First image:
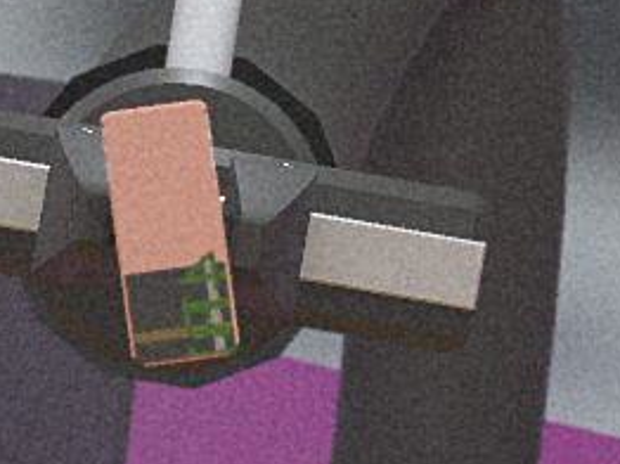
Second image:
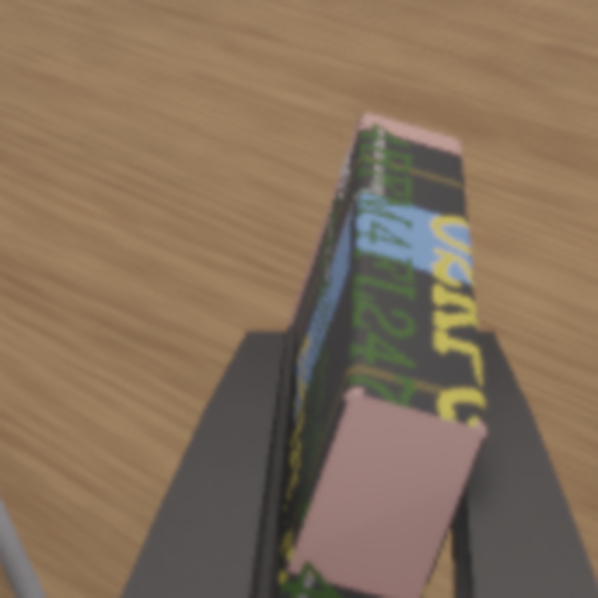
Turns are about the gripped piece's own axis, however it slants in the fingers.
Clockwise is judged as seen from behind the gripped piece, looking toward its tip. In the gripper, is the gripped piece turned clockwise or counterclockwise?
Clockwise

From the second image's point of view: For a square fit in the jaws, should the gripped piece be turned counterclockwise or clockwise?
Counterclockwise

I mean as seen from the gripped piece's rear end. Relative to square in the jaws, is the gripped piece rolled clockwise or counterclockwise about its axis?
Clockwise

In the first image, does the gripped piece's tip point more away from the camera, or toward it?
Toward

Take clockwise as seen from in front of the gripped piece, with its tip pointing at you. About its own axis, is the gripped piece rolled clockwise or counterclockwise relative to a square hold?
Counterclockwise
